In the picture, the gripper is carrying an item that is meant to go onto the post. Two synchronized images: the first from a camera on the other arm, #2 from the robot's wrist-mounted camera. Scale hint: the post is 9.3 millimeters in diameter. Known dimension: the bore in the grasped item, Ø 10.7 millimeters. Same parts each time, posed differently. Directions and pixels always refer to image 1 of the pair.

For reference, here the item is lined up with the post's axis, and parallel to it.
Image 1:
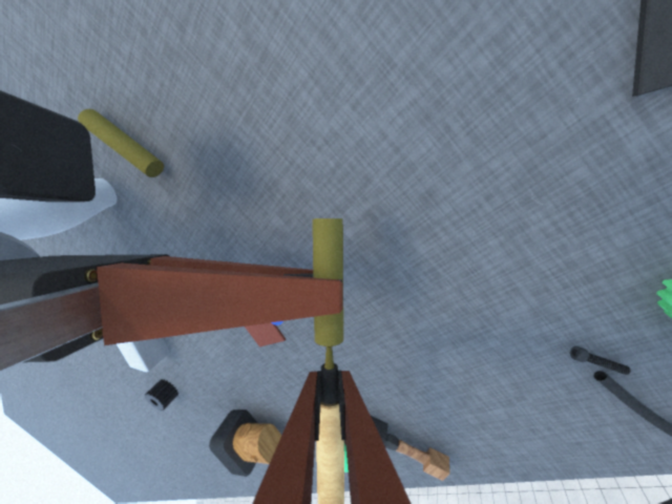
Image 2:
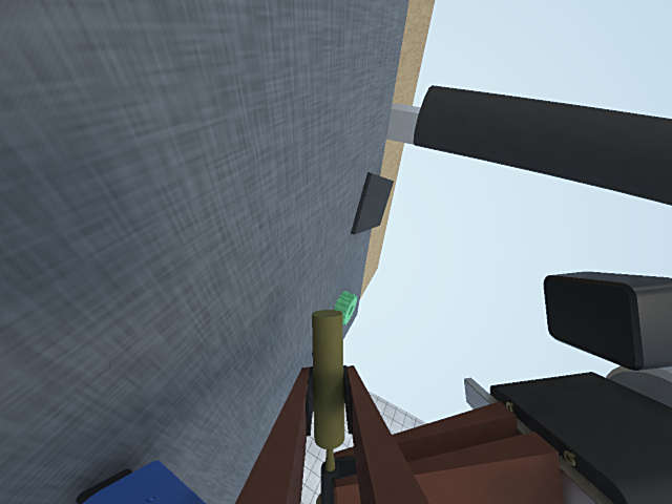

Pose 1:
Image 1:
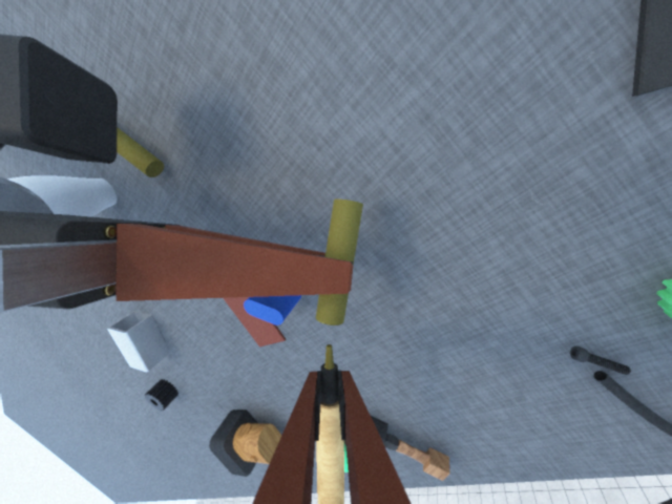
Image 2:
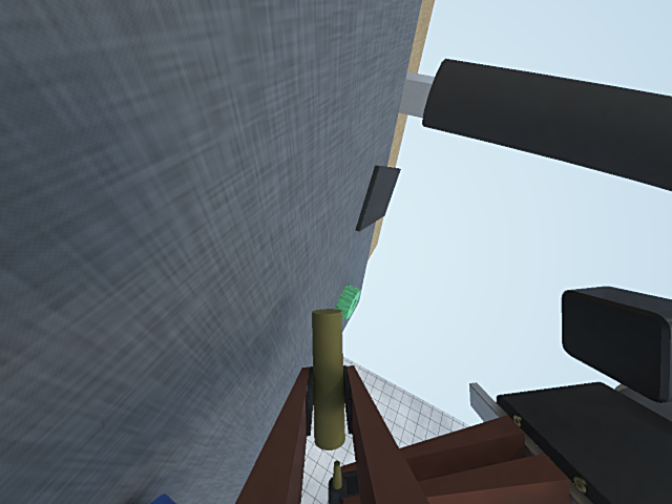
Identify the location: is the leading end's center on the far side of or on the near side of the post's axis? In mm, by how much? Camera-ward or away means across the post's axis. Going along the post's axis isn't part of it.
far side, 3 mm
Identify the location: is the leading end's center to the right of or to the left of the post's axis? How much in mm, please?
0 mm
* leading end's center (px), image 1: (329, 320)
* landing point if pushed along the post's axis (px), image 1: (329, 342)

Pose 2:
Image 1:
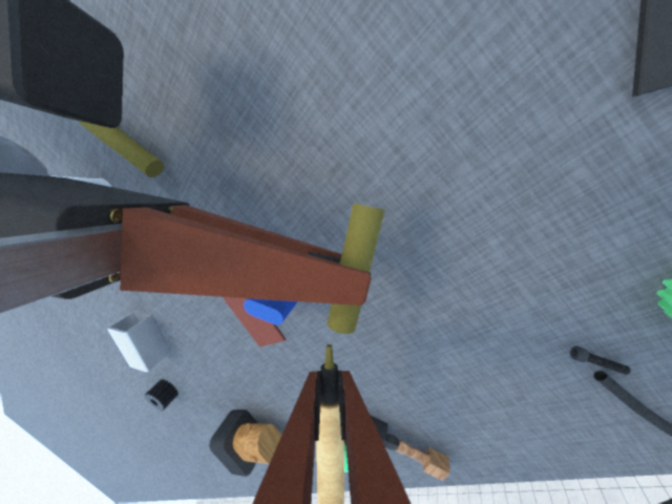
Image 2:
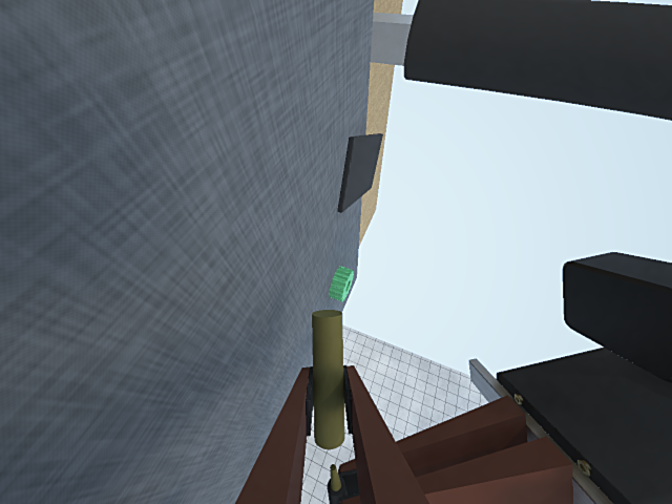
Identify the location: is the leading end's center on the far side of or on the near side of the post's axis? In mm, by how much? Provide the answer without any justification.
0 mm
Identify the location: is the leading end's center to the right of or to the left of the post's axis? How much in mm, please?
right, 6 mm
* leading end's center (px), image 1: (341, 326)
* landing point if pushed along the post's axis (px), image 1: (341, 345)

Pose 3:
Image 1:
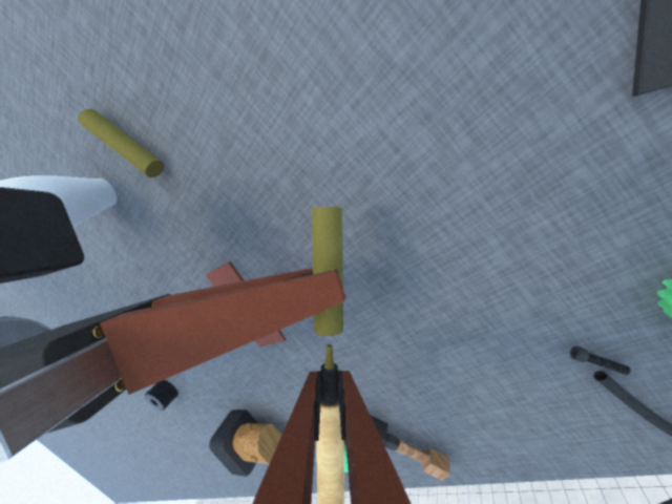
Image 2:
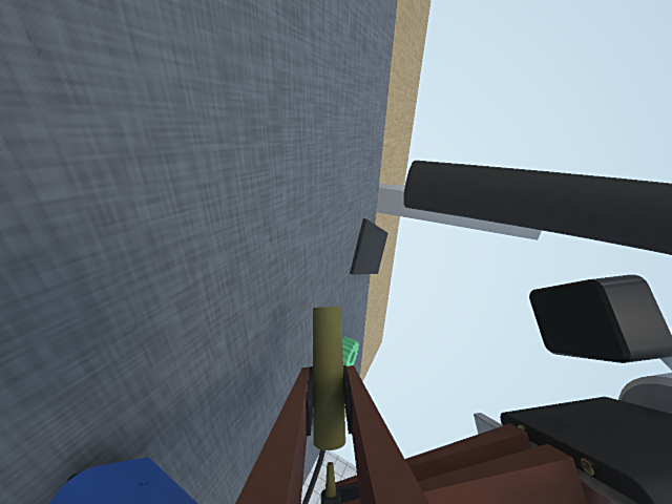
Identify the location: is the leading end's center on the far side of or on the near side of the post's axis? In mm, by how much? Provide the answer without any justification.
0 mm
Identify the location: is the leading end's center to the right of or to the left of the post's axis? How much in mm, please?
0 mm
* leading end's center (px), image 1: (328, 330)
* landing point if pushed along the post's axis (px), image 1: (328, 345)

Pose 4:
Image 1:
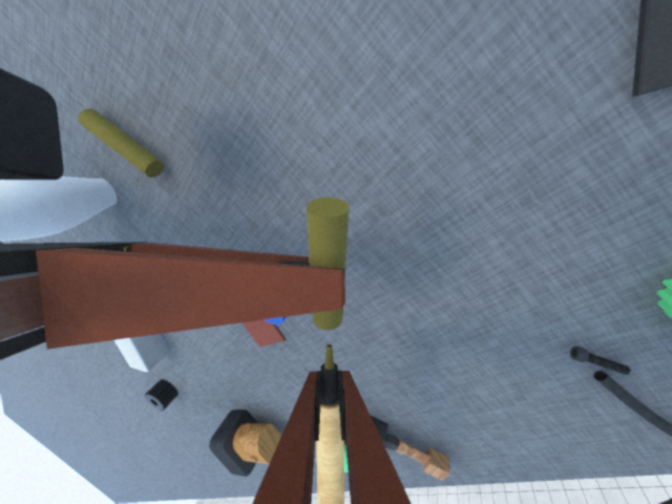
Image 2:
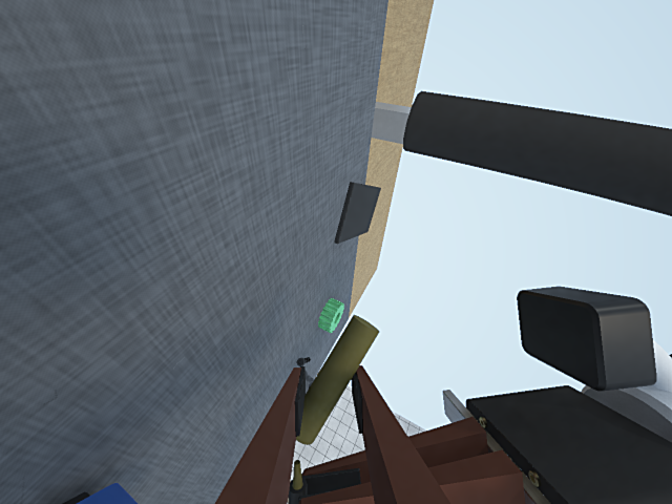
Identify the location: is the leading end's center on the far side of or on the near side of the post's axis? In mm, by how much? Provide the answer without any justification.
near side, 2 mm
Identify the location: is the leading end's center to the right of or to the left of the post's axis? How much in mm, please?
left, 1 mm
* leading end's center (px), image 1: (327, 318)
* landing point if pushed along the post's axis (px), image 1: (328, 347)
